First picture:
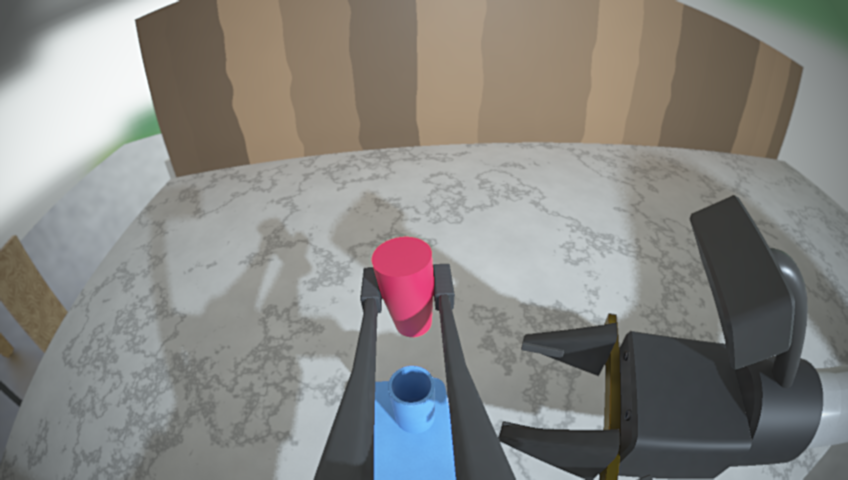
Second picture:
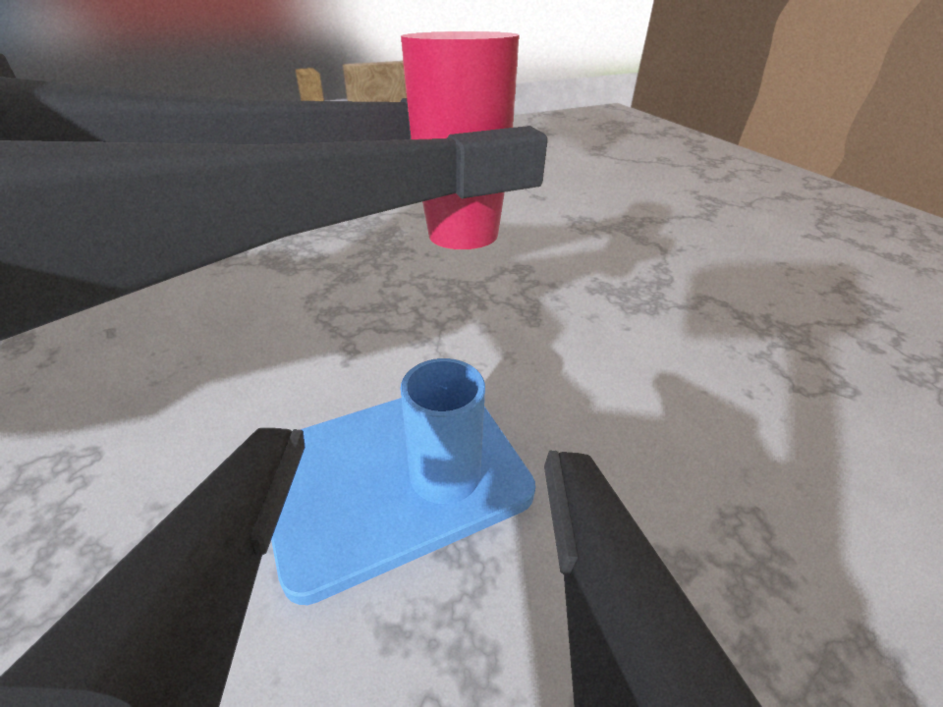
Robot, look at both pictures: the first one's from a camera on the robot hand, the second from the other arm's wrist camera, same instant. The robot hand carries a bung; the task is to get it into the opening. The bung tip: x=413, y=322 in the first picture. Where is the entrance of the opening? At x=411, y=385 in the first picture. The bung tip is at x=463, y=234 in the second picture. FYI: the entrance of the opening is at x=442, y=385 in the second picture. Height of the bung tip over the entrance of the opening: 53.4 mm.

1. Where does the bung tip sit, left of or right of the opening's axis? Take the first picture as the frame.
Right
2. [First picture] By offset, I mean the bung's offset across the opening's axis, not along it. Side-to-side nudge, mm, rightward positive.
-4.0 mm
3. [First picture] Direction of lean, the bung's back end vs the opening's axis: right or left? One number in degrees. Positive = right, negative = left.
-4
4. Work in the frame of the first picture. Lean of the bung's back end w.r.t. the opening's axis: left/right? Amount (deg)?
Left, 4°
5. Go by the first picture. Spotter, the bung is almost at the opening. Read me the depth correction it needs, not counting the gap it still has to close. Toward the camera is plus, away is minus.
+4.8 mm
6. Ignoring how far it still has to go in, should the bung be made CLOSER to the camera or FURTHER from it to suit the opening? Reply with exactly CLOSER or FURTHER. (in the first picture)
CLOSER
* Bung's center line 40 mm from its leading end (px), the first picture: x=402, y=259
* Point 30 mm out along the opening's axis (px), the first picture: x=408, y=358
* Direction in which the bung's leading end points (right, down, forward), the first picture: [0.09, 0.78, 0.62]
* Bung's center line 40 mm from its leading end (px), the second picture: x=460, y=46
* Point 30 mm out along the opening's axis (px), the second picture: x=441, y=308
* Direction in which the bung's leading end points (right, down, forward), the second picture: [0.01, 0.80, 0.60]
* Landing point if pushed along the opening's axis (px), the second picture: x=461, y=388
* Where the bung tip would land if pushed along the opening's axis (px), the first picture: x=417, y=377
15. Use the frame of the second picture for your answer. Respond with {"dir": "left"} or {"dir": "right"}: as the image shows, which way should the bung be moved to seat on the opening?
{"dir": "left"}
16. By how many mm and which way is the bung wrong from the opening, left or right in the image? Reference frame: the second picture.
6.1 mm right
